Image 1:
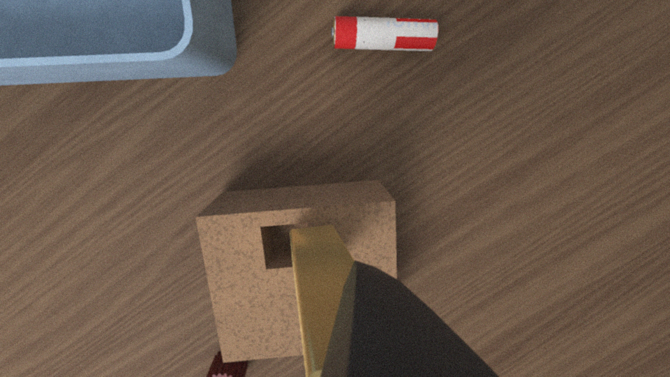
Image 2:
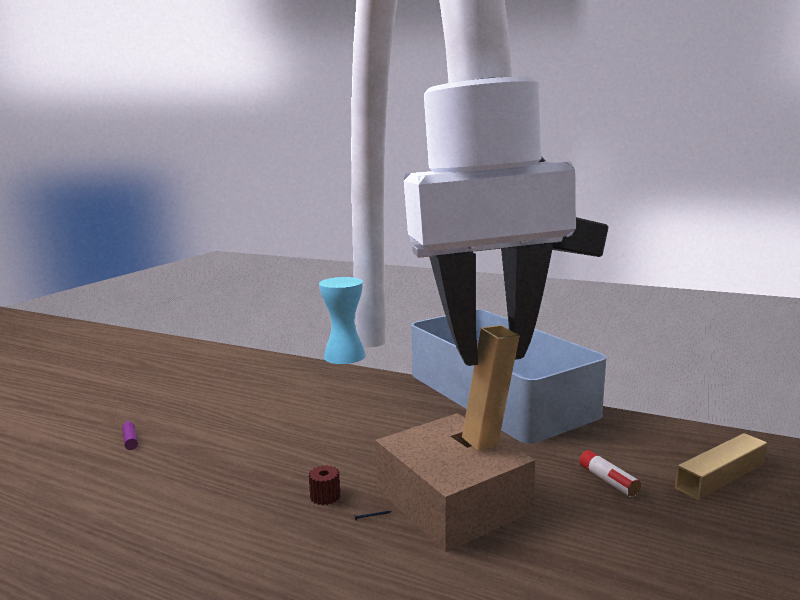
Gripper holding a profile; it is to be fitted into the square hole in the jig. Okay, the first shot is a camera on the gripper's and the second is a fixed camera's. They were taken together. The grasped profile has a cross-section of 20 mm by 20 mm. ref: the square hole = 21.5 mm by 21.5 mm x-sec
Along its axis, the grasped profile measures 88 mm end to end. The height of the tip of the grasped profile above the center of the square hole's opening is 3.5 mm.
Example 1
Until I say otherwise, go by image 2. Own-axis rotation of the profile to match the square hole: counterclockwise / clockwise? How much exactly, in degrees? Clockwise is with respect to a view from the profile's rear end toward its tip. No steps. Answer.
Counterclockwise, 1°

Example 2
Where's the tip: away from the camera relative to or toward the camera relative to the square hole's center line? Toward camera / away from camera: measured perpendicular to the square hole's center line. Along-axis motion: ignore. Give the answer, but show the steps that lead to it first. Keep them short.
Image 2: tip at (480, 440), square hole at (469, 437)
Image 1: tip at (313, 248), square hole at (286, 246)
Let g be the gap along the axis, d the offset away from image 2's camera, and s the offset to the right in image 2
s ≈ 7.6 mm
In image 2 it looks -1.7 mm out along the axis: 0.88 g + 0.48 d = -1.7
In image 1 it looks 12.1 mm across the axis (right is positive): -0.93 d + 0.37 s = 12.1
Solving: g = 3.5 mm, d = -10.0 mm
Answer: Toward

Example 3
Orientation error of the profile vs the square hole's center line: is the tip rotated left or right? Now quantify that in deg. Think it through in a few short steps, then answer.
Tip at (480, 440)
50 mm back along its center line: (491, 380)
If it were straight, that would be at (480, 377)
The difference has a component of 10.3 px right
At about 1.42 px/mm, that's 10.3 / 1.42 = 7.3 mm
Its rear end leans asin(7.3 / 50) = 8° that way, so its tip points left
Answer: Left, 8°

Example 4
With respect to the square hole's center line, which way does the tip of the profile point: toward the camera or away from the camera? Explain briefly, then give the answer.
Tip at (480, 440)
50 mm back along its center line: (491, 380)
If it were straight, that would be at (480, 377)
The difference has a component of 1.4 px toward the camera
At about 0.56 px/mm, that's 1.4 / 0.56 = 2.5 mm
Its rear end leans asin(2.5 / 50) = 3° that way, so its tip points away from the camera
Answer: Away

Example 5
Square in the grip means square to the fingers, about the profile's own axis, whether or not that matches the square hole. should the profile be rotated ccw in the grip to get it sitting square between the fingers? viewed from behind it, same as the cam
no

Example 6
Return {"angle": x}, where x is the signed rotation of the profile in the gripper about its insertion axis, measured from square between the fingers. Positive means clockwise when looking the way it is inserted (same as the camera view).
{"angle": -22}
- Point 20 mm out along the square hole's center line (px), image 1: (281, 267)
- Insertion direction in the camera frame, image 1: [-0.05, -0.25, 0.97]
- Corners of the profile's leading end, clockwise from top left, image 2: (461, 436), (482, 431), (499, 444), (477, 450)
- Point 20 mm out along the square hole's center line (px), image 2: (469, 413)
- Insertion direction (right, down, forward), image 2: [0.03, 0.96, 0.27]
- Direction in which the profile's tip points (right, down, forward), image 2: [-0.11, 0.94, 0.33]
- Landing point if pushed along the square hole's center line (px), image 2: (479, 444)
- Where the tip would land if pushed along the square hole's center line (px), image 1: (313, 244)
